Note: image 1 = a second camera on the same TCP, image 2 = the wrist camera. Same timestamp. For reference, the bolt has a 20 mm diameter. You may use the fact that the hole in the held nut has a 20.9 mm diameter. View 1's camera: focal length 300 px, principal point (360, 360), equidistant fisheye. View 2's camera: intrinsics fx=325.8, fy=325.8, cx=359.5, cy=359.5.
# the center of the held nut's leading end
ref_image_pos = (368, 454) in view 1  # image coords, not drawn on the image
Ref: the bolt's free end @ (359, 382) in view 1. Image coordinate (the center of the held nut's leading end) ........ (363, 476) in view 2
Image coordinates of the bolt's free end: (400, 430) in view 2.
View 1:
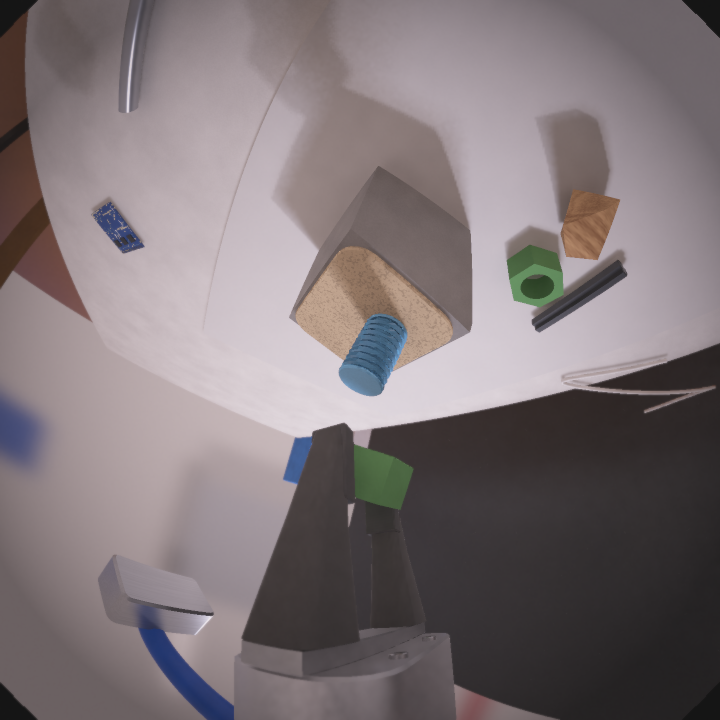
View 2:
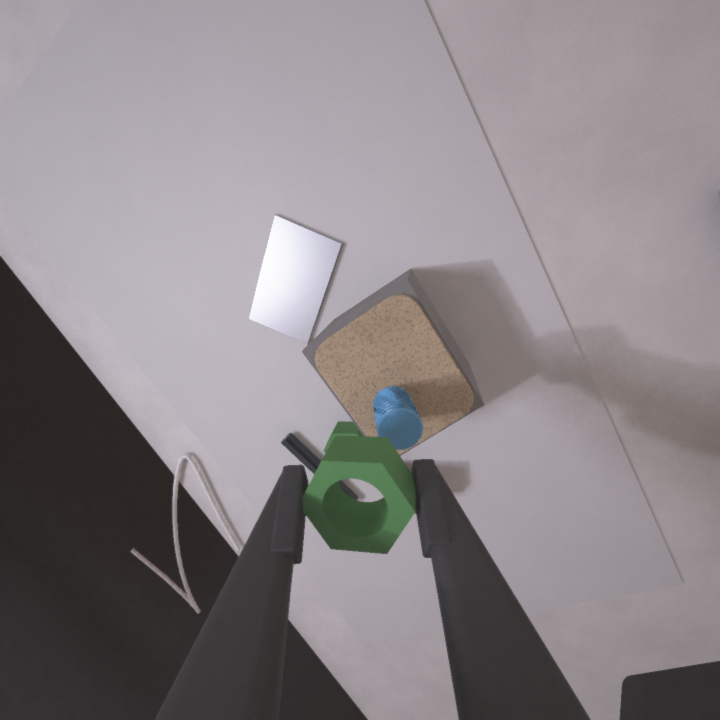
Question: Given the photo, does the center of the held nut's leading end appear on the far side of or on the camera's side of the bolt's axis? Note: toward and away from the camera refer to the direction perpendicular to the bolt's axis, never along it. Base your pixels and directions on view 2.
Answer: Far side
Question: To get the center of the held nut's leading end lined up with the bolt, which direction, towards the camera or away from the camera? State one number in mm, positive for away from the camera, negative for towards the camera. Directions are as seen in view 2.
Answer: -4.7
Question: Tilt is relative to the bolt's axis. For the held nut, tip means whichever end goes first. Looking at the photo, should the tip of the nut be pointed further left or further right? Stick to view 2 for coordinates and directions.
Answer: It should be pointed further left.
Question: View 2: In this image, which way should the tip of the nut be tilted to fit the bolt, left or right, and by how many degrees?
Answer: Left, 11.1 degrees
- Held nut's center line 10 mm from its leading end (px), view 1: (359, 478)
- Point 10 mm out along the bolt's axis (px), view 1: (348, 403)
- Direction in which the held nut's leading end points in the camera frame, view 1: [0.33, -0.86, 0.39]
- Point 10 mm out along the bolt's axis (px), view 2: (404, 441)
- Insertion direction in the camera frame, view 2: [-0.02, -0.24, 0.97]
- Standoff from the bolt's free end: 21.8 mm
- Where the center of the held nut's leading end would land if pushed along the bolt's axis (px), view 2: (362, 446)
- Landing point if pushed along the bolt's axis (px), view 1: (389, 408)
